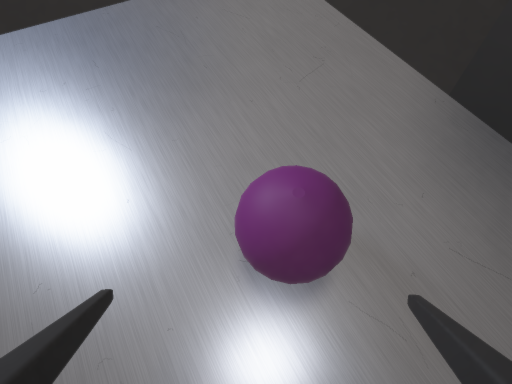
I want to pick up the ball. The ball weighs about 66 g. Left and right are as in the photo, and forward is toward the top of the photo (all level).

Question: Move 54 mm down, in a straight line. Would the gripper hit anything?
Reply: No
